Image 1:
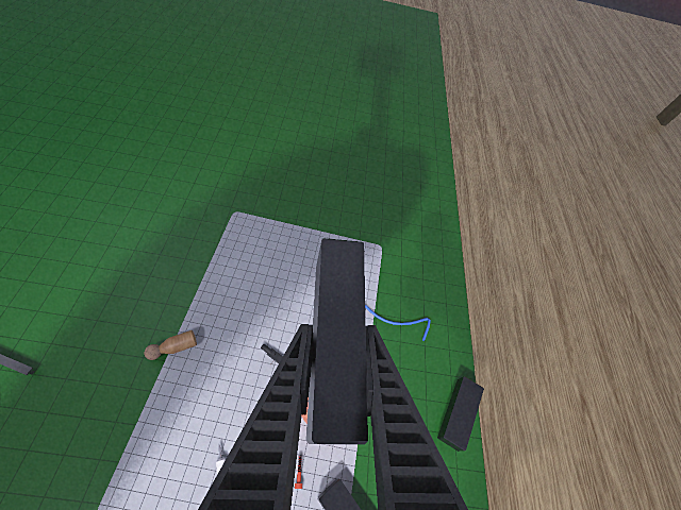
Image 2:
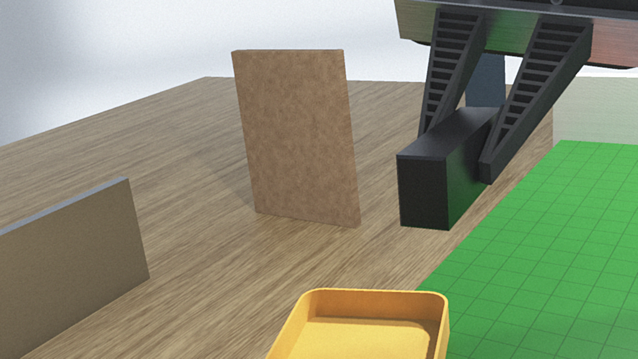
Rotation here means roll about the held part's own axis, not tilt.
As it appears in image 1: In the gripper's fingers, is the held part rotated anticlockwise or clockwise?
clockwise
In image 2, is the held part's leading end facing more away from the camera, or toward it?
toward
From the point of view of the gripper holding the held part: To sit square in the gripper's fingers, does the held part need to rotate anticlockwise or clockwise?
anticlockwise
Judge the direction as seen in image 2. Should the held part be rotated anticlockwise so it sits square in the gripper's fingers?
no
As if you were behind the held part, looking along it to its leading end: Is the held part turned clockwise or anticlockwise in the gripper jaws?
clockwise
